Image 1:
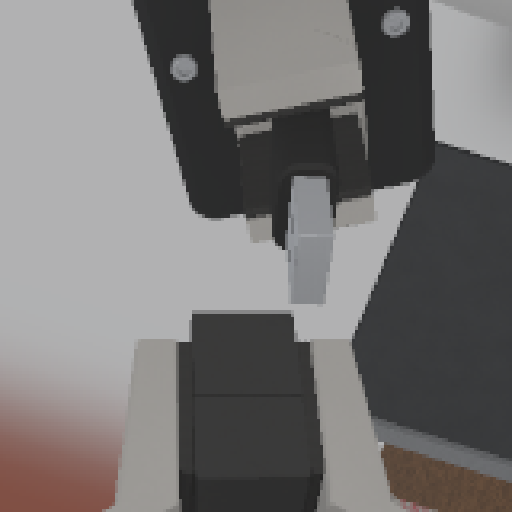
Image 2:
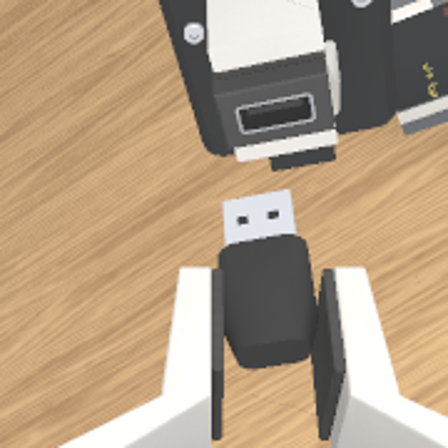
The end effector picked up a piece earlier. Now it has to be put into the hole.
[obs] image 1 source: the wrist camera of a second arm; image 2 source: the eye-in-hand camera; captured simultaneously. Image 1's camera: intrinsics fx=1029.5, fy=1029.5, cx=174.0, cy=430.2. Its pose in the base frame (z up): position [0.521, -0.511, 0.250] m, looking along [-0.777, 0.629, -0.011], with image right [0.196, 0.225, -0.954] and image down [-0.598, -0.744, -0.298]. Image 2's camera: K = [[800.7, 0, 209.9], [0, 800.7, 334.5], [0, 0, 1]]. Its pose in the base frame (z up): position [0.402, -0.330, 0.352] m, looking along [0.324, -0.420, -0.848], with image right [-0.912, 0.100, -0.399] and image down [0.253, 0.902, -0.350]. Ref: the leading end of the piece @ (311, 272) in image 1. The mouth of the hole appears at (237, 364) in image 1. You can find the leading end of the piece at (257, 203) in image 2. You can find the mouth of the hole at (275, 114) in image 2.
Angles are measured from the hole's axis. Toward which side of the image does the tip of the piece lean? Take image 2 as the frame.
Left
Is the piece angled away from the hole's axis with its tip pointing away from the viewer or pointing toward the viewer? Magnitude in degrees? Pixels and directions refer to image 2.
1 degree toward
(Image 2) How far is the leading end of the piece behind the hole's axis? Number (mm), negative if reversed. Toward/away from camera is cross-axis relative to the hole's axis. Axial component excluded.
10
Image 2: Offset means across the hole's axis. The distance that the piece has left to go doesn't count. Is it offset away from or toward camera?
Away
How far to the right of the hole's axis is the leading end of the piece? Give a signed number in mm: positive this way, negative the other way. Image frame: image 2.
-4
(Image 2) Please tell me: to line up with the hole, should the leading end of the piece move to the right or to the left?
right
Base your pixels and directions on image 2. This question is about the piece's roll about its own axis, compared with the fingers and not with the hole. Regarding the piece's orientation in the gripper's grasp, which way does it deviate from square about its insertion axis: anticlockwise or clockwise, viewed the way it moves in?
Anticlockwise
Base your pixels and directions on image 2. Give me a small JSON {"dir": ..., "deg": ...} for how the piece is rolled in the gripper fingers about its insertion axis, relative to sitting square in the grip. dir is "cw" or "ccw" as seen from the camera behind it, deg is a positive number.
{"dir": "ccw", "deg": 13}
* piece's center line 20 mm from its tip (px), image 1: (302, 175)
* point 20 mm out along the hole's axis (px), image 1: (230, 255)
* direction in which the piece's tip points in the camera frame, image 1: [-0.02, 0.78, -0.63]
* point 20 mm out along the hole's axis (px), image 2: (282, 192)
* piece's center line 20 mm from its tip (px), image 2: (266, 290)
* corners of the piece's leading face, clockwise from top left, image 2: (221, 200), (289, 187), (293, 205), (227, 218)
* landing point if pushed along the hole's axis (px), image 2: (255, 162)
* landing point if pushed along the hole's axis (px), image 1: (319, 334)
